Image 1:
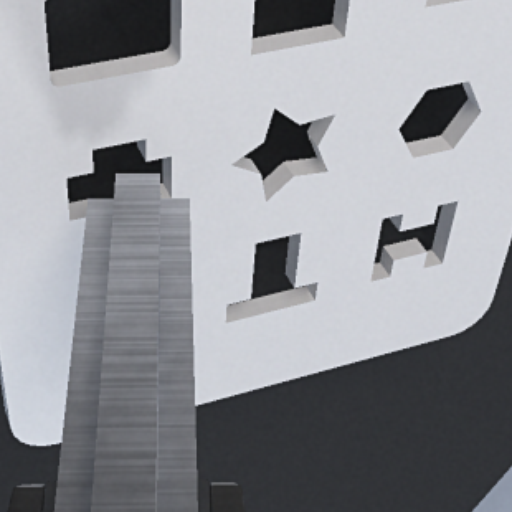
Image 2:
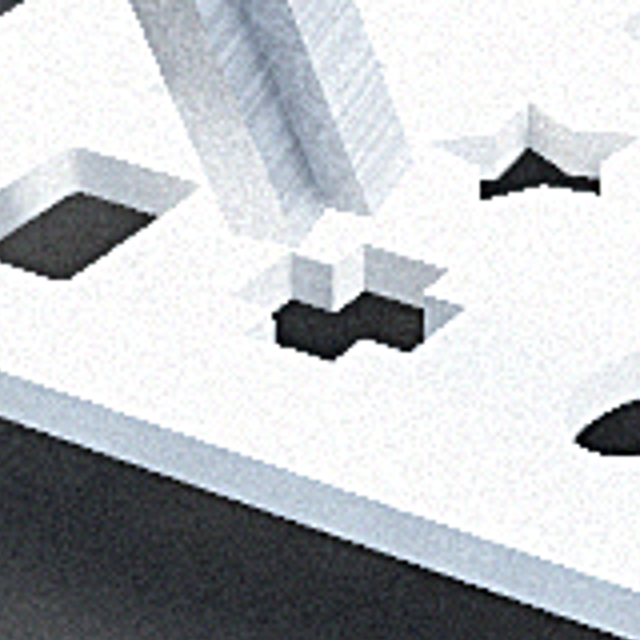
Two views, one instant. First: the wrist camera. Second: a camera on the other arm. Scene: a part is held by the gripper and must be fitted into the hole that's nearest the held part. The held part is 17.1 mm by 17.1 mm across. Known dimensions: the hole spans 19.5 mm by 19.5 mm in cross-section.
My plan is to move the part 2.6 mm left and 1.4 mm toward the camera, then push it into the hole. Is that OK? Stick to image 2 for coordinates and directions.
Not yet. That move goes the wrong way. Swing the part's rear end 16.0 deg right and 13.0 deg away from the camera, pivoting on its tip. Shift the part 2.6 mm right and 1.4 mm toward the camera. Then guide it straight in.
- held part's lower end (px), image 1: (139, 216)
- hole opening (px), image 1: (120, 188)
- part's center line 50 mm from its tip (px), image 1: (131, 427)
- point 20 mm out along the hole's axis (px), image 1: (157, 259)
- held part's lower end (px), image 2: (314, 173)
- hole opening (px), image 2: (347, 301)
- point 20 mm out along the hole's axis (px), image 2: (341, 92)
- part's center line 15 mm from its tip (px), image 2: (259, 38)
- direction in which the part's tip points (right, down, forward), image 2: [0.27, 0.53, 0.80]
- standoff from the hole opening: 11.8 mm
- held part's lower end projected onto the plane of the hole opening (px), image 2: (318, 294)
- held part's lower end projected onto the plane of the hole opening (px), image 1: (118, 176)
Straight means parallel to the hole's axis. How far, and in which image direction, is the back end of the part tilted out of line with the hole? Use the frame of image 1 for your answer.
16.3° to the left
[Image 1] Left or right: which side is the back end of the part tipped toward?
Left
